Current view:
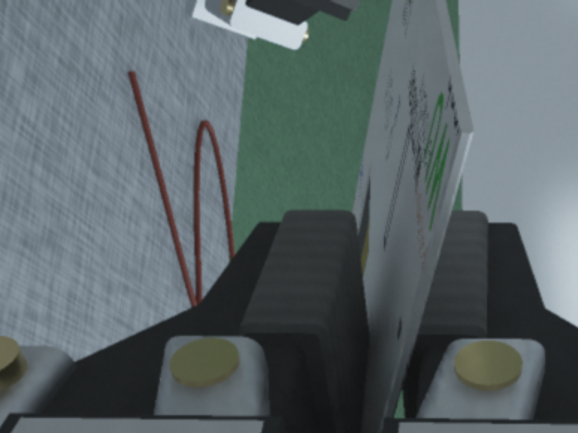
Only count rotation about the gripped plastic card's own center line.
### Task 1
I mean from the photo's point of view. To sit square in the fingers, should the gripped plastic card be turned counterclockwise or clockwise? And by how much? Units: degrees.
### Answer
Counterclockwise, 15°
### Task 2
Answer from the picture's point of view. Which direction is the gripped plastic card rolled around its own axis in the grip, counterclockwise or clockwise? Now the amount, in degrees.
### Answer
Clockwise, 15°
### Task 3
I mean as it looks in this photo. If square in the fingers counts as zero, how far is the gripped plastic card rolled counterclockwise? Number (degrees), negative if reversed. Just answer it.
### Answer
-15
